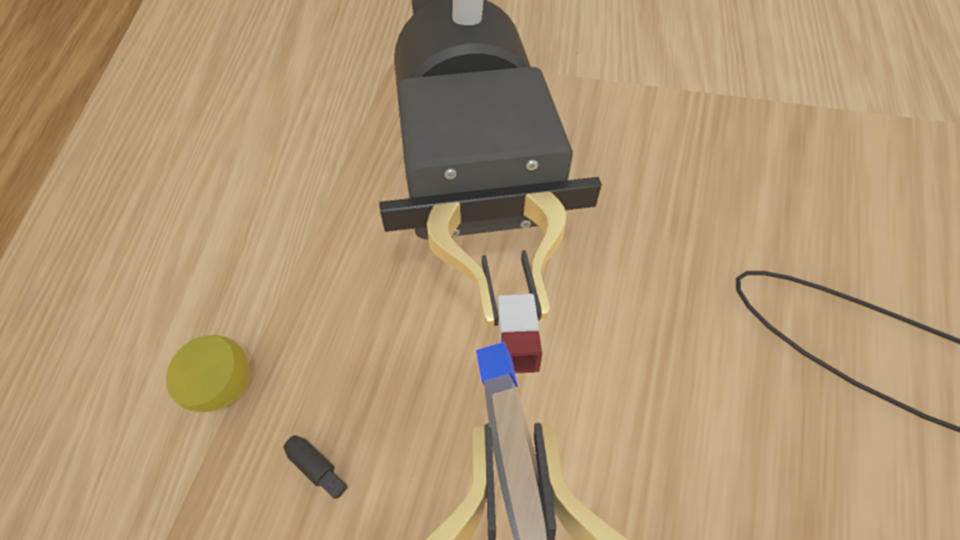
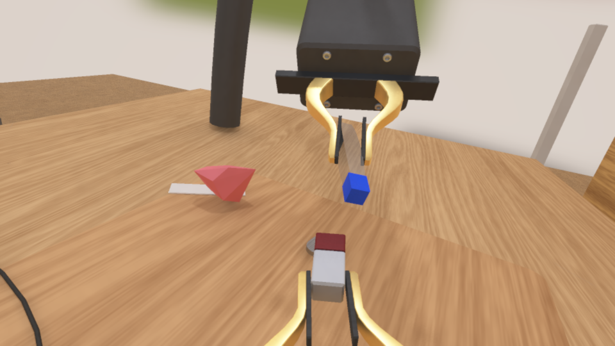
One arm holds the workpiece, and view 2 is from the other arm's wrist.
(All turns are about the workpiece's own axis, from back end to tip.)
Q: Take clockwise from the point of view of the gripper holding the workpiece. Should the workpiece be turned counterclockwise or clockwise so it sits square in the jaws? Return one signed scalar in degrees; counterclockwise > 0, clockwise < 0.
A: -16
